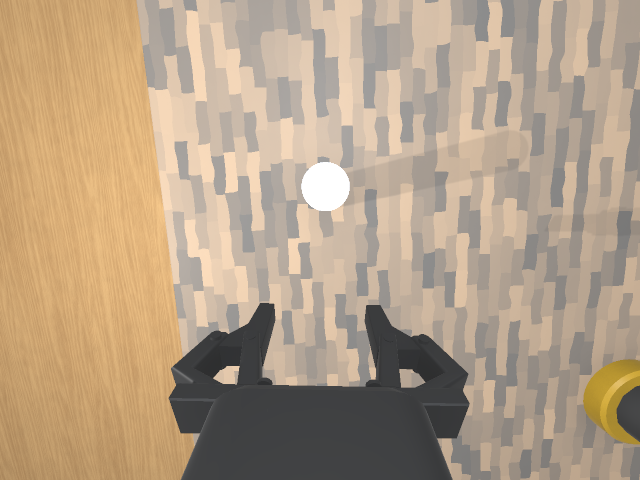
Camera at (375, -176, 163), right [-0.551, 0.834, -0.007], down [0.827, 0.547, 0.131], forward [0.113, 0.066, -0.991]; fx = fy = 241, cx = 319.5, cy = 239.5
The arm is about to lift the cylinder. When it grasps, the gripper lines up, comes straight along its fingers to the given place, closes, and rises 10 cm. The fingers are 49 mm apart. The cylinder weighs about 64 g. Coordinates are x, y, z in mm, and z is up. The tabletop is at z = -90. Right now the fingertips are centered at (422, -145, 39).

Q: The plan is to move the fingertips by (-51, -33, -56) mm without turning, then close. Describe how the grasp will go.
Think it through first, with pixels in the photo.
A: Open fingertips: (288, 201) and (355, 202)
Their height above the table: 73 mm
Way in: clear.
The fingers overlap it by 21 mm from their tips.
Width at the pads: 29 mm
Once gripped, the pads press on it about 20° from head-on.
Weight: about 64 g
Center of mass: (324, 191)
The pads can hold that.
Answer: It's held firmly, and lifts cleanly.
